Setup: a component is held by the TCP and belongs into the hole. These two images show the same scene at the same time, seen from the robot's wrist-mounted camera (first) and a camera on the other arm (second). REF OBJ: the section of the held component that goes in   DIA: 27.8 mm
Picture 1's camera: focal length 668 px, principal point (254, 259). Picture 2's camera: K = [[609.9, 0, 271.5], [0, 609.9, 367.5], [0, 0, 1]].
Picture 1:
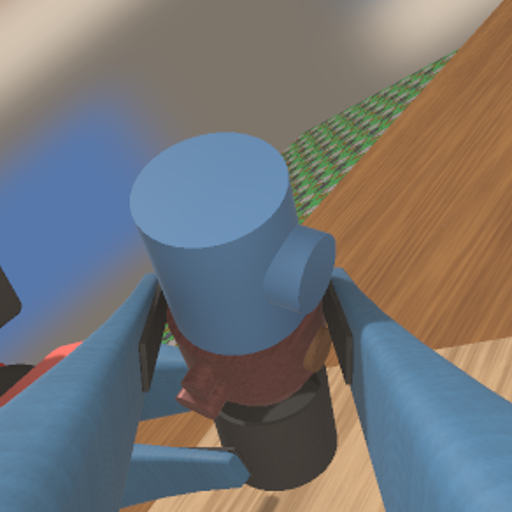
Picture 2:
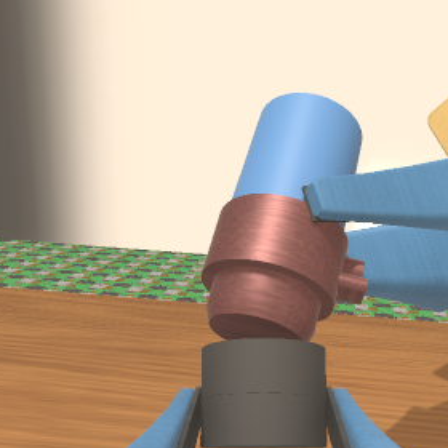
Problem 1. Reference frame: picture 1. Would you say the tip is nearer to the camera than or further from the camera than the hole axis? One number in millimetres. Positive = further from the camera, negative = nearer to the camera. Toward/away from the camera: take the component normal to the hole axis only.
2.4
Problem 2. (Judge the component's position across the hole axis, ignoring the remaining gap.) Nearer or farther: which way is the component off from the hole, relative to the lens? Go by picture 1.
Farther
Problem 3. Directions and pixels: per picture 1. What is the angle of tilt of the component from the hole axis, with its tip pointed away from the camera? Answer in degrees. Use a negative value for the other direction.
16.4
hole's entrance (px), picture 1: (265, 379)
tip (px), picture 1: (262, 362)
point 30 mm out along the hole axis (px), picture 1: (243, 283)
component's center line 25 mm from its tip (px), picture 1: (244, 304)
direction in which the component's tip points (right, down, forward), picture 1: [0.17, 0.63, 0.76]
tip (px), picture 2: (256, 335)
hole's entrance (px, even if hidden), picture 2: (263, 350)
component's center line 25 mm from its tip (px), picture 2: (279, 248)
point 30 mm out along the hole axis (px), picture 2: (263, 235)
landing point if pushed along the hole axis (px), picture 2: (256, 349)
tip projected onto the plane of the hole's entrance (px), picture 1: (264, 372)
